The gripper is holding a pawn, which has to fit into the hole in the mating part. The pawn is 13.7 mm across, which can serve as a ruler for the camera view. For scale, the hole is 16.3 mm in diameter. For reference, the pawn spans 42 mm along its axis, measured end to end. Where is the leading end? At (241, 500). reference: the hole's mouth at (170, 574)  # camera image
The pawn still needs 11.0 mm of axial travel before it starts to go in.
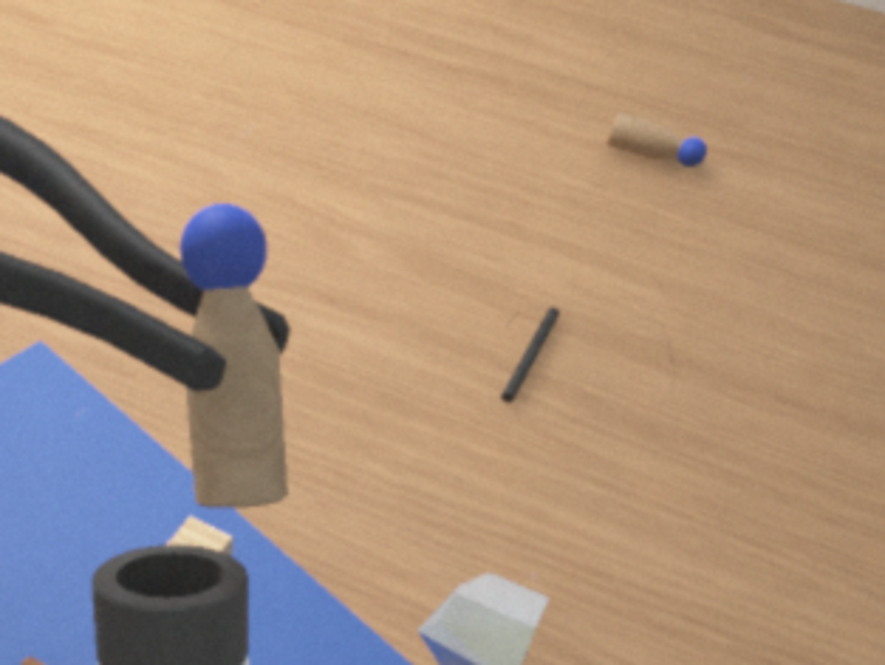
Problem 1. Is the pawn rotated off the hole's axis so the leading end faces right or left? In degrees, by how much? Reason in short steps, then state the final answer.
Leading end at (241, 500)
30 mm back along its center line: (226, 290)
If it were straight, that would be at (240, 292)
The difference has a component of 12.9 px left
At about 7.23 px/mm, that's 12.9 / 7.23 = 1.8 mm
Its rear end leans asin(1.8 / 30) = 3° that way, so its leading end points right
Final answer: 3° right
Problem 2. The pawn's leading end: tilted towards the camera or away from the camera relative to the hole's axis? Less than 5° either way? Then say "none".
Towards
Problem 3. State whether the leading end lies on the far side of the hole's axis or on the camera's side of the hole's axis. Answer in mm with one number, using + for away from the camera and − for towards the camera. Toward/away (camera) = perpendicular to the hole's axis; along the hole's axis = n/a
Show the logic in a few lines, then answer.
Leading end at (241, 500), hole at (170, 574)
Gap along the axis ≈ 11.0 mm
Pushed straight in, it lands at (242, 568)
Its miss has a component of 3.9 px away from the camera
Scale that way ≈ 2.75 px/mm
Offset = 3.9 / 2.75 = 1.4 mm
Final answer: 1.4
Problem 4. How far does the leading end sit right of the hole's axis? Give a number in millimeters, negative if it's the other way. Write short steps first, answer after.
Leading end at (241, 500), hole at (170, 574)
Gap along the axis ≈ 11.0 mm
Pushed straight in, it lands at (242, 568)
Its miss has a component of 72.0 px right
Scale that way ≈ 6.65 px/mm
Offset = 72.0 / 6.65 = 10.8 mm
Final answer: 10.8
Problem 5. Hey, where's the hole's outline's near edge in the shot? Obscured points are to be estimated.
(168, 597)
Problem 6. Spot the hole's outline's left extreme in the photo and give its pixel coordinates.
(115, 575)
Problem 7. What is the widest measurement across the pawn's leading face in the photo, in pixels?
86
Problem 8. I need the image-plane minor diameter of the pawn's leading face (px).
14
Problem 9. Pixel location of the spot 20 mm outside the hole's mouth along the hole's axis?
(165, 445)
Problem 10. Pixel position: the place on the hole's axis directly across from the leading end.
(167, 505)
